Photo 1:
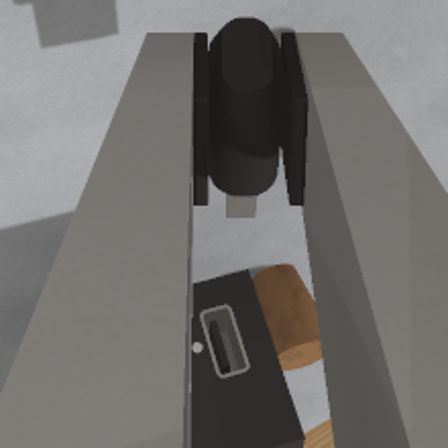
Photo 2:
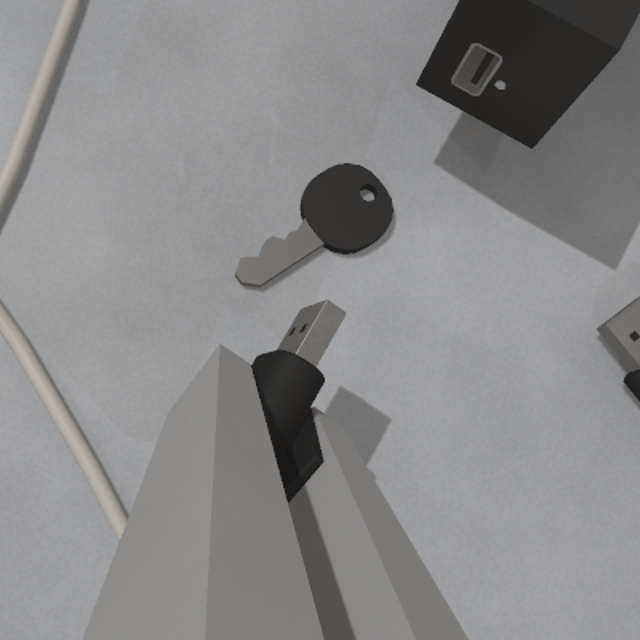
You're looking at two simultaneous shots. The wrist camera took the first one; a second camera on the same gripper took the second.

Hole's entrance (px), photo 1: (224, 340)
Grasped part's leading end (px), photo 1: (239, 183)
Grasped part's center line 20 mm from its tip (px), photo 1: (243, 112)
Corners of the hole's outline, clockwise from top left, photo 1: (202, 314), (227, 307), (247, 368), (220, 375)
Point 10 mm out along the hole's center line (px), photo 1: (225, 320)
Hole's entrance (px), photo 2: (475, 70)
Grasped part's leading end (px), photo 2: (323, 310)
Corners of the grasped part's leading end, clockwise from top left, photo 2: (300, 308), (327, 298), (347, 312), (319, 321)
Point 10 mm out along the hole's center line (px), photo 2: (452, 111)
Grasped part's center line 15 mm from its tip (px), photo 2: (282, 380)
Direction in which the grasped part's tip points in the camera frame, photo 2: [0.50, -0.84, 0.21]
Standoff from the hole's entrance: 56.1 mm
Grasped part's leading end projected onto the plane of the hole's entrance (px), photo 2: (461, 71)
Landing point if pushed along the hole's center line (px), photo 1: (232, 326)
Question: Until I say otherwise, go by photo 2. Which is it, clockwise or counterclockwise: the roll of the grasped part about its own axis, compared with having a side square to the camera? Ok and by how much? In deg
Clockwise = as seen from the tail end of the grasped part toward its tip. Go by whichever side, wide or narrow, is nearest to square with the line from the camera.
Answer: 16 deg clockwise
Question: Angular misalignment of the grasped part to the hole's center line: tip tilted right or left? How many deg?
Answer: 0 deg
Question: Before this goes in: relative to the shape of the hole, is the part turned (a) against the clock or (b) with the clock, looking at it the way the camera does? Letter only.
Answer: b
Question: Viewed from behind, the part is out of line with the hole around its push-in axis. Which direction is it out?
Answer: Clockwise
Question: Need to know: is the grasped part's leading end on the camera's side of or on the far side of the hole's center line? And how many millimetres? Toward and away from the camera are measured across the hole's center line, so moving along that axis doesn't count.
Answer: 2.2 mm to the far side
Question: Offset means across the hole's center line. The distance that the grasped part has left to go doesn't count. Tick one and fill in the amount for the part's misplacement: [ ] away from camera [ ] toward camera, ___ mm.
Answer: Away from camera, 2.2 mm
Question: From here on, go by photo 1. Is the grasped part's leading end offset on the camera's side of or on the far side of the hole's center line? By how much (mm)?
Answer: 2.9 mm to the far side
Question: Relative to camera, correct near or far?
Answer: Near
